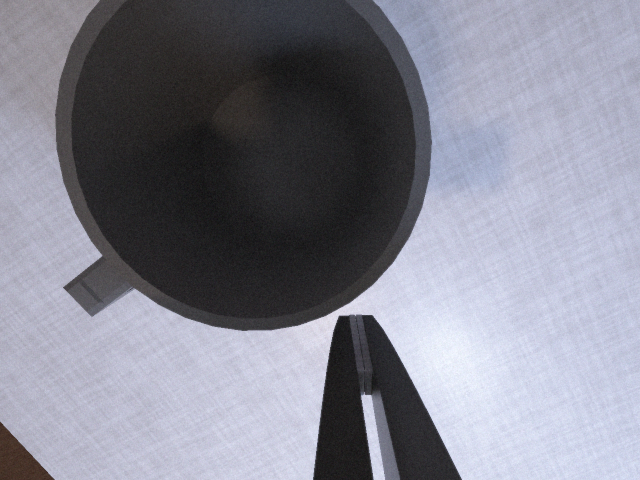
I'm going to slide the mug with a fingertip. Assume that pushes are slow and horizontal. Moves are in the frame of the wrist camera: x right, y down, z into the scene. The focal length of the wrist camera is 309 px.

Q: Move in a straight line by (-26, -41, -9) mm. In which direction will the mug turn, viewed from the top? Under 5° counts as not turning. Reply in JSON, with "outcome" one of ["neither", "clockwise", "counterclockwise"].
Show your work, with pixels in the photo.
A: The push goes from (355, 324) to (279, 207).
In the photo, it goes mostly up.
The center of mass is at (263, 173). Projected to the push's height, it's at (252, 174).
The push's line passes through the center of mass.
Pushing up, through the center of mass, slides it with almost no turn.
Answer: {"outcome": "neither"}

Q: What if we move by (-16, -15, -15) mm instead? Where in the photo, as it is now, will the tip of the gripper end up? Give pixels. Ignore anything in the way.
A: (310, 289)

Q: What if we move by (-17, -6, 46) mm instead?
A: (311, 287)

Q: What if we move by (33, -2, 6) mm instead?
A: (439, 315)

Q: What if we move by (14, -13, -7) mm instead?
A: (399, 291)

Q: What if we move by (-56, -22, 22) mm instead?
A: (218, 259)

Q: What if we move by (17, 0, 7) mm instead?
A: (397, 319)

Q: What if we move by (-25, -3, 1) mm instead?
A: (287, 314)
